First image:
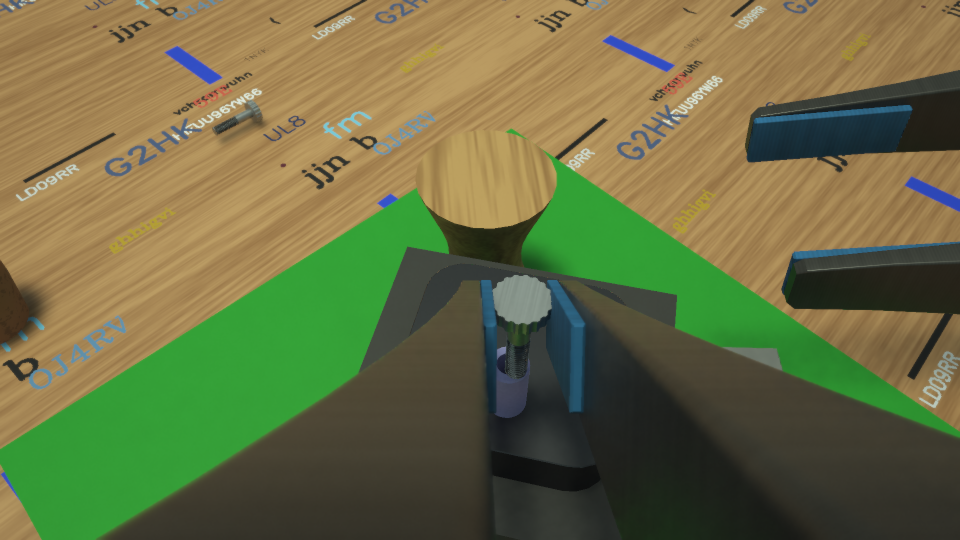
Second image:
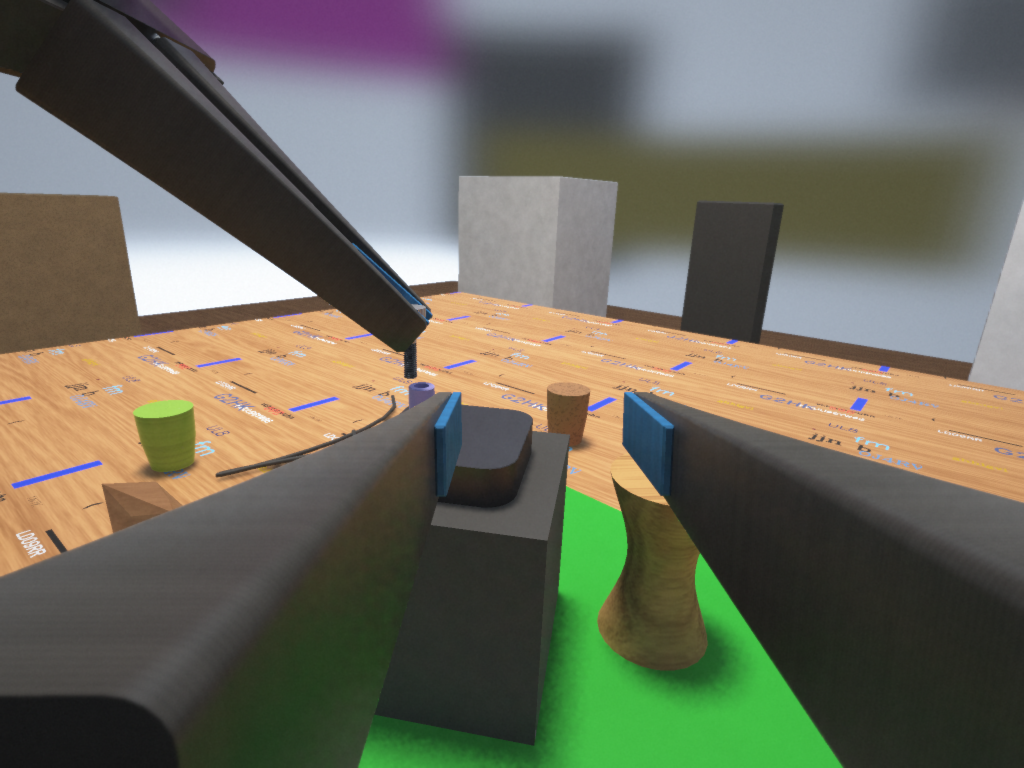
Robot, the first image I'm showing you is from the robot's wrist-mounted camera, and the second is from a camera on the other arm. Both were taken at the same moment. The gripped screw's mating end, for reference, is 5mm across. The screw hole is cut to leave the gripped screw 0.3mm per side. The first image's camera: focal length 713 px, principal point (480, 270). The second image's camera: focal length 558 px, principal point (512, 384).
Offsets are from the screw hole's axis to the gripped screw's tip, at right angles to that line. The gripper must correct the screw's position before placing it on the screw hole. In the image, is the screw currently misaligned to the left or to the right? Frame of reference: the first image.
To the right
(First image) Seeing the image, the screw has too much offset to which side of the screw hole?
The right
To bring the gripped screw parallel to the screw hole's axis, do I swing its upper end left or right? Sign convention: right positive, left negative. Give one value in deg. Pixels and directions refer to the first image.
0
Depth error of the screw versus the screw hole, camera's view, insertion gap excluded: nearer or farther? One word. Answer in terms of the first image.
nearer
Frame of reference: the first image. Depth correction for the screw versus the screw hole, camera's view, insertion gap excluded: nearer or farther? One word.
farther
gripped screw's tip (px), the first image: (515, 369)
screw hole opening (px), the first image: (508, 363)
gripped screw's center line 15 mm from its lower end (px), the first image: (519, 331)
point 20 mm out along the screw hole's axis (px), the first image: (512, 312)
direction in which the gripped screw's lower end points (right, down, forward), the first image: [0.00, 0.63, 0.78]
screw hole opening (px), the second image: (421, 385)
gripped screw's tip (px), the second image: (410, 377)
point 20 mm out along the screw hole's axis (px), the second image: (420, 333)
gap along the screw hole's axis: 3.7 mm
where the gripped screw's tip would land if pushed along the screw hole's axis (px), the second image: (410, 386)
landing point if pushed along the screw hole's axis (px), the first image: (515, 378)
